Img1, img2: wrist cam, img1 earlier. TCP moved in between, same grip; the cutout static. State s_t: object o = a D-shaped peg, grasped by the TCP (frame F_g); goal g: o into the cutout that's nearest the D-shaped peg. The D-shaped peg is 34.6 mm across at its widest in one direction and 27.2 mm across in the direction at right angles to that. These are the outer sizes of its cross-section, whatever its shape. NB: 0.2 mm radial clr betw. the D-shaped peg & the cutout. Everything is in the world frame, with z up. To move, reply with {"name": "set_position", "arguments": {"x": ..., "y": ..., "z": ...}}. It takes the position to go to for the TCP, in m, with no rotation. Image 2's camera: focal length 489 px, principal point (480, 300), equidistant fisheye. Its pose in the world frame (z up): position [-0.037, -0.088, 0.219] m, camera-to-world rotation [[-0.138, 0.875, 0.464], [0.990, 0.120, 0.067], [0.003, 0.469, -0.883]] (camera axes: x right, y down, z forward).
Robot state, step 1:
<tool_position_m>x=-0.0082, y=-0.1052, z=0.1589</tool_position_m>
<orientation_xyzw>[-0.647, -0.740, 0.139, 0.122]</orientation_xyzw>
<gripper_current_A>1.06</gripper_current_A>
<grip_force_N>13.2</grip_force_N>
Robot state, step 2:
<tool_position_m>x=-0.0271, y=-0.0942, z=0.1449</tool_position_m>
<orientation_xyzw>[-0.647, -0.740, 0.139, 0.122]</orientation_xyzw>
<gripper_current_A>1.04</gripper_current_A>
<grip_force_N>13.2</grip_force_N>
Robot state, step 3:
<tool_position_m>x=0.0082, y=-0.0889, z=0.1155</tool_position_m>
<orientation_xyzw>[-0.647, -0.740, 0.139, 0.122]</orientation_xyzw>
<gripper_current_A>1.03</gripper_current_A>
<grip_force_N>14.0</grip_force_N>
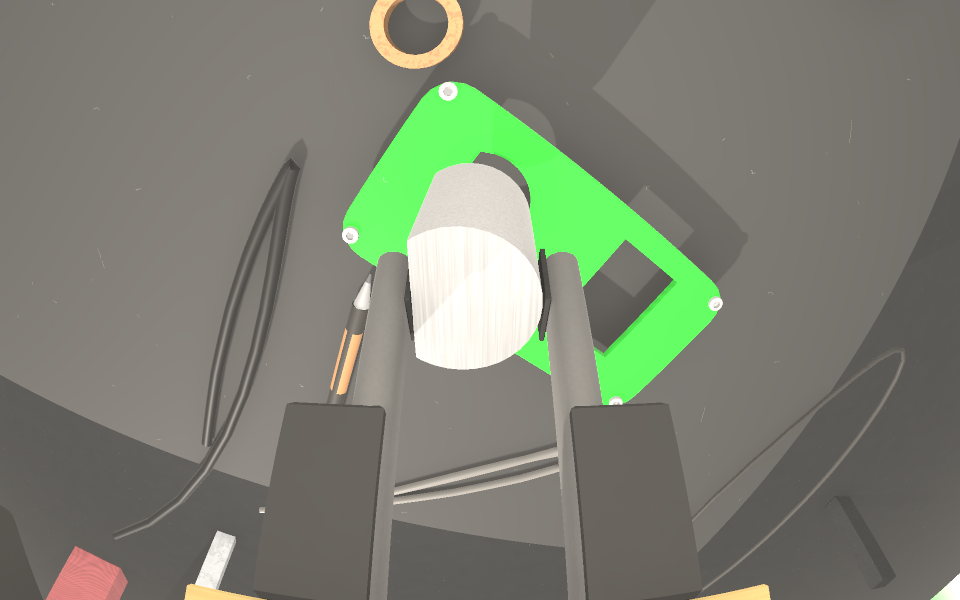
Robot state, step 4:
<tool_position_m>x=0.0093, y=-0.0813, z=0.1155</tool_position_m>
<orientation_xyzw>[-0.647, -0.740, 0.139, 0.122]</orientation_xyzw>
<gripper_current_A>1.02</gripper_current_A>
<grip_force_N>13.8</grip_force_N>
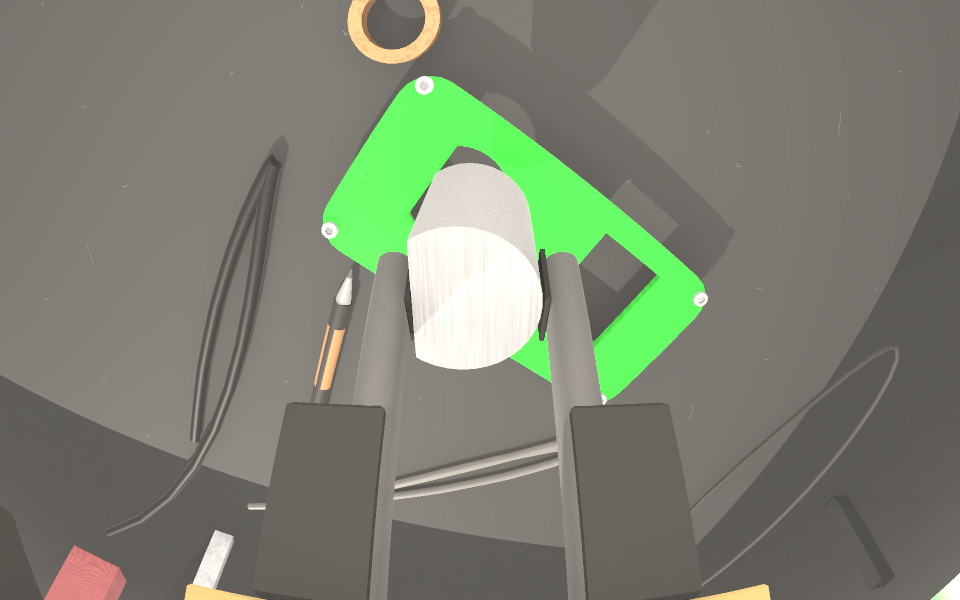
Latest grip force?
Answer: 13.8 N
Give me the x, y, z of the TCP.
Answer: x=0.0093, y=-0.0813, z=0.1155
